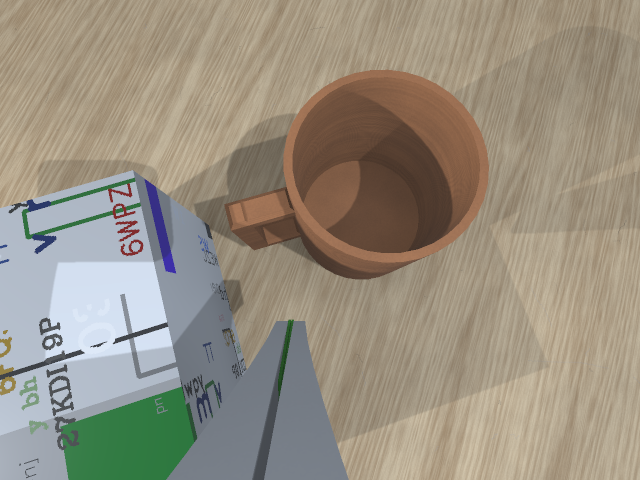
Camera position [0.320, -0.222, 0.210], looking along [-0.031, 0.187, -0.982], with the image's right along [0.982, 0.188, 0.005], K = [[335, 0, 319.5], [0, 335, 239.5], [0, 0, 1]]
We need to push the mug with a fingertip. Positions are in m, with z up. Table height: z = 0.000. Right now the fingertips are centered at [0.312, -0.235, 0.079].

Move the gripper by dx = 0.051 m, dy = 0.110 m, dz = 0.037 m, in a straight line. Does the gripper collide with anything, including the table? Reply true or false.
false
